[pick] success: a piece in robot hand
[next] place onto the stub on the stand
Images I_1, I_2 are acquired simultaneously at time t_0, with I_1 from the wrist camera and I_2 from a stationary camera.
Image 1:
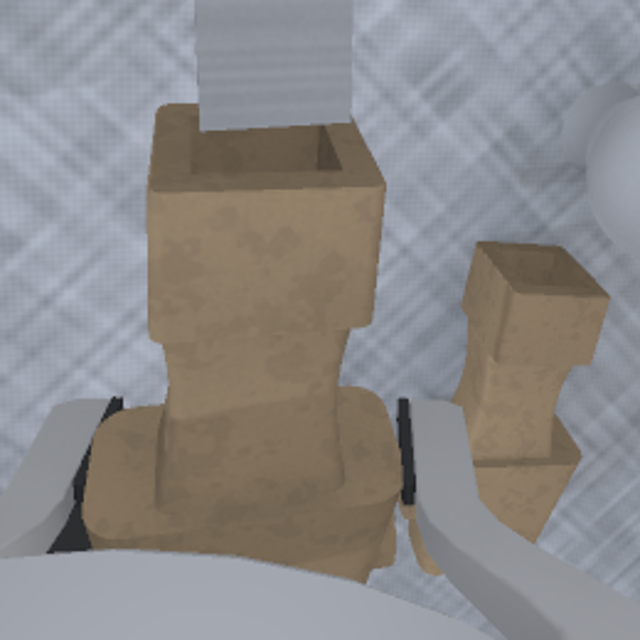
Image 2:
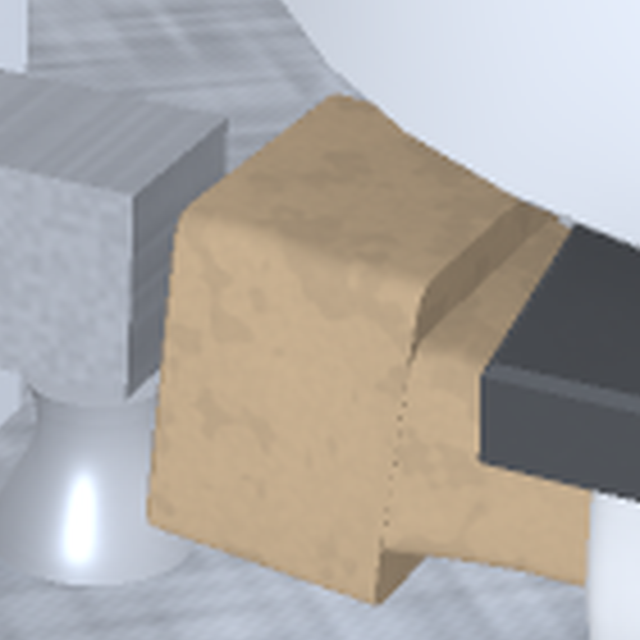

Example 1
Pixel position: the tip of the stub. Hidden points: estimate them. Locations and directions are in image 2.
(177,257)
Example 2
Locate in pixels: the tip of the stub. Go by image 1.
(269,103)
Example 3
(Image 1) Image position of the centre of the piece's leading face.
(262,141)
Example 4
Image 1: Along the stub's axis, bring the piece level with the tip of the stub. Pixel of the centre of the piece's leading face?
(261,97)
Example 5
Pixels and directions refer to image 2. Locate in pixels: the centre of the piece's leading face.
(241,307)
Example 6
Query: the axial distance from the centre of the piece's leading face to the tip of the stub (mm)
5.0 mm
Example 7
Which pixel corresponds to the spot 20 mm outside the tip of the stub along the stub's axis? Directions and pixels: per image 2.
(460,322)
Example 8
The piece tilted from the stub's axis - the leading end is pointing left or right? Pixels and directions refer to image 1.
right
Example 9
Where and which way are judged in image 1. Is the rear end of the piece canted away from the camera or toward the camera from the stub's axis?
away
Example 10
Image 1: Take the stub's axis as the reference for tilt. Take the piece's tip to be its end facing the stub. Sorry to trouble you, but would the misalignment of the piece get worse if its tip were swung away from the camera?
No
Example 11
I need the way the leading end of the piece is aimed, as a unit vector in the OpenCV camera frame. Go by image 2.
[-0.86, -0.34, 0.38]
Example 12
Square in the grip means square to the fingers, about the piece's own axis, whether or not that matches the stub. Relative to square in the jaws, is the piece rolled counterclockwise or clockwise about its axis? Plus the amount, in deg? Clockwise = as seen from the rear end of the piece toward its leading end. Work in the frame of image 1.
clockwise, 12 degrees
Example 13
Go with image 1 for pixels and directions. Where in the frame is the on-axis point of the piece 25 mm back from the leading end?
(254,329)
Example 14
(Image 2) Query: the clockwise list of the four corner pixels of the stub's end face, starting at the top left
(133,195), (228,116), (217,314), (126,400)
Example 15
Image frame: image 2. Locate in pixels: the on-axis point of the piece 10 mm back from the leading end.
(377,351)
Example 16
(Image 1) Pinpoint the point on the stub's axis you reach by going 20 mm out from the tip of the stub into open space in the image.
(272,271)
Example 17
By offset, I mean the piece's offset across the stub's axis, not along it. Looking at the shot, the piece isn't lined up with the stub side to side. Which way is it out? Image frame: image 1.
Left
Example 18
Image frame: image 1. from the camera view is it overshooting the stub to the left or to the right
to the left
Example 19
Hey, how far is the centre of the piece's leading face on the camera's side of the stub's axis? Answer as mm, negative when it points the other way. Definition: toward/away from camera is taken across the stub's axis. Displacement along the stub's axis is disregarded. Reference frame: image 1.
-2.2
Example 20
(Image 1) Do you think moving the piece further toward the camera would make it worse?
No
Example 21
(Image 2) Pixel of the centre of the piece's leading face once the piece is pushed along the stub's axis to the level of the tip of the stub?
(172,291)
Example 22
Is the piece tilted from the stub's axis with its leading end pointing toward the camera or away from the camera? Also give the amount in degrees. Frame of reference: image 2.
away, 1 degree
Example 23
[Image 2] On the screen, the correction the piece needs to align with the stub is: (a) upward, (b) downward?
(a) upward
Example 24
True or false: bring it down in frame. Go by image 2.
False
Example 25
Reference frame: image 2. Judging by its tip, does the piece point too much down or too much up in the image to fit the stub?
up
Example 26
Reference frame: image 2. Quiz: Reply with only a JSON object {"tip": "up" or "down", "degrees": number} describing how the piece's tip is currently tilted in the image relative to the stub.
{"tip": "up", "degrees": 5}
